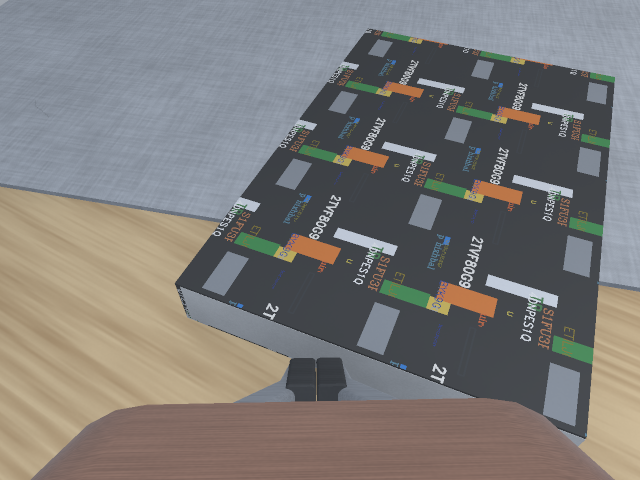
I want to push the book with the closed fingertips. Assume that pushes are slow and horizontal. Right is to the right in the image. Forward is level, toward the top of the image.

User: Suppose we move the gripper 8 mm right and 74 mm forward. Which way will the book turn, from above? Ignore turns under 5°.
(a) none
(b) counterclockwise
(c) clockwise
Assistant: c

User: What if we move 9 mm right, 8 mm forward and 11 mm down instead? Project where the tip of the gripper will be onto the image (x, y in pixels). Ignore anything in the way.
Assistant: (342, 387)

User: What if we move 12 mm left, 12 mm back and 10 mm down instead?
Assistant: (277, 444)
